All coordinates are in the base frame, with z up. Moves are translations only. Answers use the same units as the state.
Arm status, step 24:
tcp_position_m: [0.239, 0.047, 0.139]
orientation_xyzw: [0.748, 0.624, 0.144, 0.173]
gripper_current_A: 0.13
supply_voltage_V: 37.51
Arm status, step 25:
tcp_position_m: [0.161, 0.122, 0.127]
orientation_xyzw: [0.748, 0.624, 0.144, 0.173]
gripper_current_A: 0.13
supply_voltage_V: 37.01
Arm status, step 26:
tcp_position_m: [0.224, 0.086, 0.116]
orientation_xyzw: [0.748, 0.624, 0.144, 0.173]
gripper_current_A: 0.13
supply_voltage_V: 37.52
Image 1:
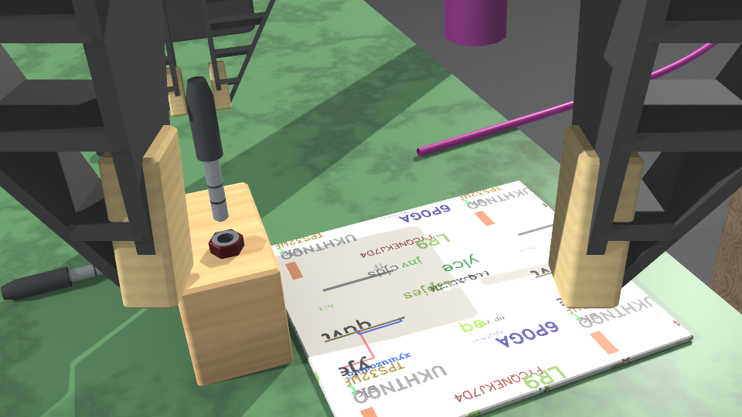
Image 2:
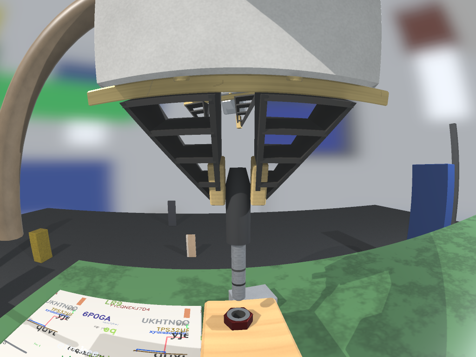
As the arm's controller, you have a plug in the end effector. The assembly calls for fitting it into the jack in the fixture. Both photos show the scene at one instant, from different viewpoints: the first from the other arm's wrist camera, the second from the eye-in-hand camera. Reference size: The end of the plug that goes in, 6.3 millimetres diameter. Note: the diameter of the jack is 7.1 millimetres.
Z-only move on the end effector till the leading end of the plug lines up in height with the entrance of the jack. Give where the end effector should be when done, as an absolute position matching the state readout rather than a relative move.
[0.224, 0.086, 0.106]
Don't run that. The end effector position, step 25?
[0.161, 0.122, 0.127]
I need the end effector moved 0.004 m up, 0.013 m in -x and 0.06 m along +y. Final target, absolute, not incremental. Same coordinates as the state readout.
[0.211, 0.146, 0.120]
